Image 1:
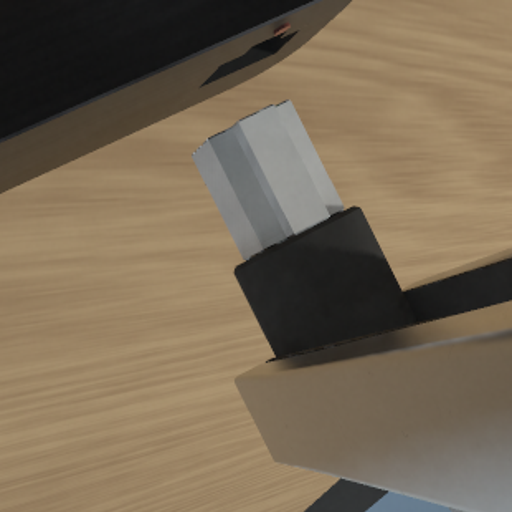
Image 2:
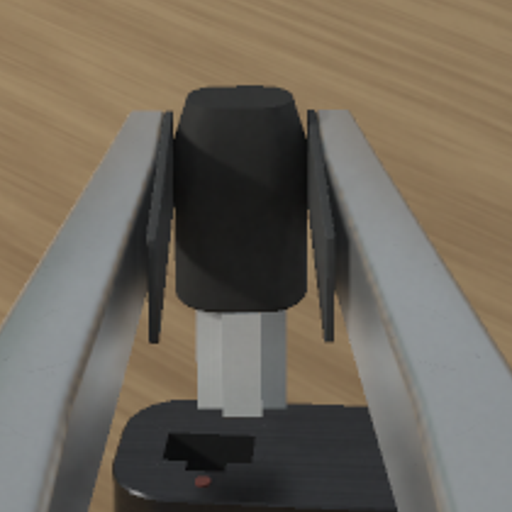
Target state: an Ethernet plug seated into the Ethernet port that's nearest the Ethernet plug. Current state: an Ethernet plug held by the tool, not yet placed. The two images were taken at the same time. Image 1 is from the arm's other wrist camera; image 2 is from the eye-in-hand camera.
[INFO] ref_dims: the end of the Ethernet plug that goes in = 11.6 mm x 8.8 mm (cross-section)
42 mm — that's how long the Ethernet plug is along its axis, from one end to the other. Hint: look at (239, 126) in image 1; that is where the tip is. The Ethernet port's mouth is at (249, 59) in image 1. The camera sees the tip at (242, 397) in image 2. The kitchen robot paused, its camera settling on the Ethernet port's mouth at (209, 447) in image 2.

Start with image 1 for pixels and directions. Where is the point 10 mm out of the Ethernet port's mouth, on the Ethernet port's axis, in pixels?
(286, 132)
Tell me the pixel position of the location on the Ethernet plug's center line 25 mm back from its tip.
(330, 309)
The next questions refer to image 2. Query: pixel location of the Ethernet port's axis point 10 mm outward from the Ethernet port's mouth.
(208, 380)
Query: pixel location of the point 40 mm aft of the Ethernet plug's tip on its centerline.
(239, 111)
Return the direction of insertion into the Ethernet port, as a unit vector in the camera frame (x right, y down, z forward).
[0.01, 0.96, 0.28]
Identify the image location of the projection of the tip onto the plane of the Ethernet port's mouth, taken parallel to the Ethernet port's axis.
(242, 441)
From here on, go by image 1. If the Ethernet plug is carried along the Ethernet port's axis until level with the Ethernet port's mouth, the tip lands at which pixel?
(214, 78)
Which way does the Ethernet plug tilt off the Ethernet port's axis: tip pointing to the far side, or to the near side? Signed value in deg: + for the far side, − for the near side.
0.0
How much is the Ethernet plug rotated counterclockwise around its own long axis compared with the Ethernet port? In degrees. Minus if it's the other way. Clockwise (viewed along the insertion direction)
+5.0
